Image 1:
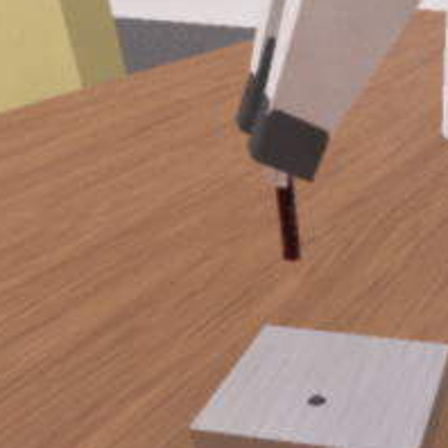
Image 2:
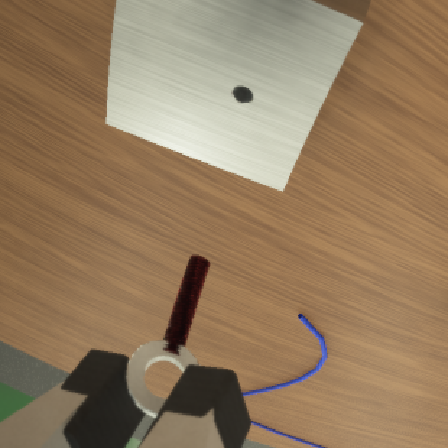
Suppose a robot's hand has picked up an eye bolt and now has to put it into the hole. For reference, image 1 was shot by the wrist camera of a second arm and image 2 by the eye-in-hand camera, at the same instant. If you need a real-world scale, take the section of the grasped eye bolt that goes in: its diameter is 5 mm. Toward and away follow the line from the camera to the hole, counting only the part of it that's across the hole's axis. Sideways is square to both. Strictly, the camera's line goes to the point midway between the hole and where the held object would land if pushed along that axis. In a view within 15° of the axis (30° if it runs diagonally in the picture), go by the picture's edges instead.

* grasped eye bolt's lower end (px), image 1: (292, 258)
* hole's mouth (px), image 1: (317, 400)
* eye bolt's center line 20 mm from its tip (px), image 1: (284, 185)
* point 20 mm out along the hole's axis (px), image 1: (311, 347)
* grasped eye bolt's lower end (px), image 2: (200, 260)
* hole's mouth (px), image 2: (242, 95)
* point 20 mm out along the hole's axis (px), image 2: (218, 146)
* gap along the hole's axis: 52 mm
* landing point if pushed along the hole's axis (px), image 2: (261, 103)
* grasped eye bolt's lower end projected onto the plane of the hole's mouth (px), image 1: (309, 410)
